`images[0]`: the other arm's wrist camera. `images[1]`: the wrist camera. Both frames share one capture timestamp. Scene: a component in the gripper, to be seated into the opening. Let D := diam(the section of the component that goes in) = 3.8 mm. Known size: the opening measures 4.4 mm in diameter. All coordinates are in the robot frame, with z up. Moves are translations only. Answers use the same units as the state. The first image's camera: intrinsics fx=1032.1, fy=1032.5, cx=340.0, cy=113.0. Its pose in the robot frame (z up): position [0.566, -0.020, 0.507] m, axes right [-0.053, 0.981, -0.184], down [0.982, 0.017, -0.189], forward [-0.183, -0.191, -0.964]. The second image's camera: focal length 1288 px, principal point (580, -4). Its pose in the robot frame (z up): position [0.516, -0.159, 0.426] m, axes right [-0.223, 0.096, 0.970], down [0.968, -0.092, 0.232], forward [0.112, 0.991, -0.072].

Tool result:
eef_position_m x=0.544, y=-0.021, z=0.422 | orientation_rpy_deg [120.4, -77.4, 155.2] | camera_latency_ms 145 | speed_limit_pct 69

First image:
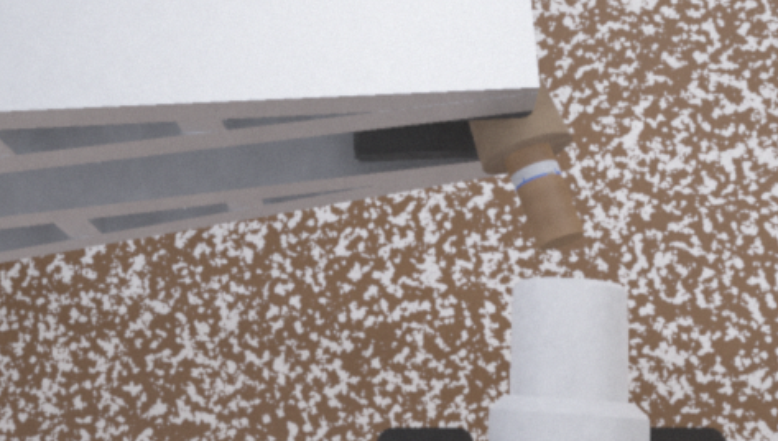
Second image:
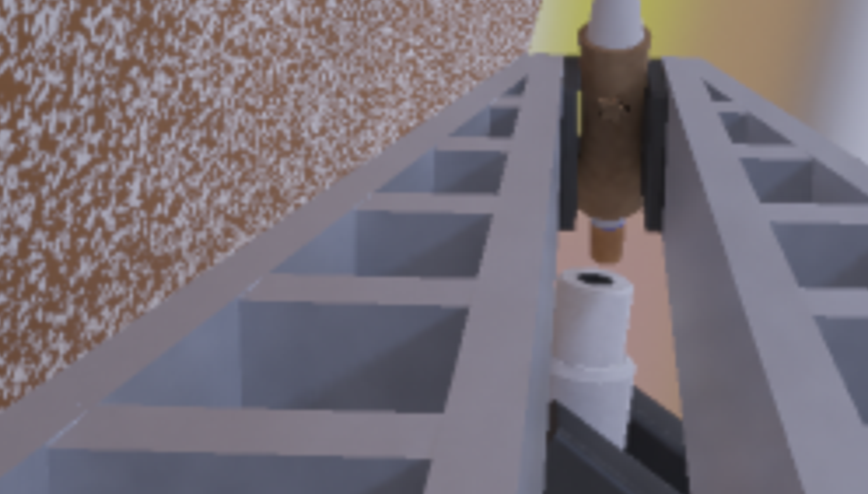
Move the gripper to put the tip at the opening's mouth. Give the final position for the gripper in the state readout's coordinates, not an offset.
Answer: x=0.547, y=-0.020, z=0.421
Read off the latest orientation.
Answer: [120.4, -77.4, 155.2]
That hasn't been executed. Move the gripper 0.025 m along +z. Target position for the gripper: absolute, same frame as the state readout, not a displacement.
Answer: x=0.544, y=-0.021, z=0.447
